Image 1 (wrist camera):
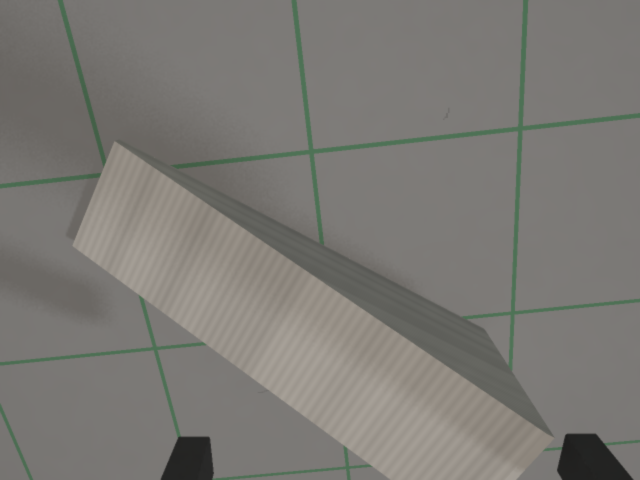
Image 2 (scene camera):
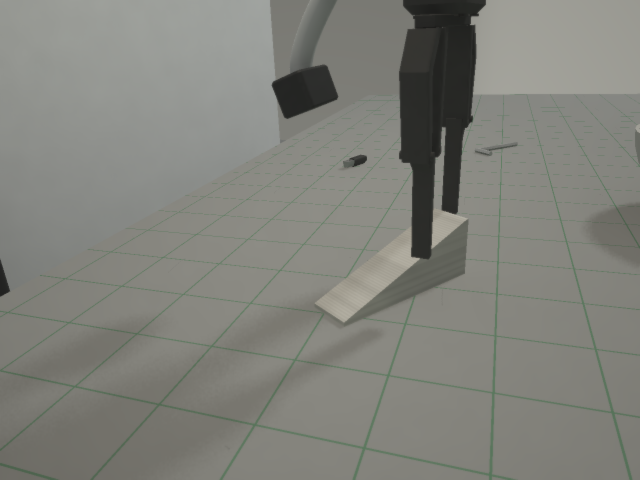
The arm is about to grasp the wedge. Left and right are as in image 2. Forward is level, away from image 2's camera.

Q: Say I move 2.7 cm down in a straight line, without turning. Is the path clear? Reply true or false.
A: true
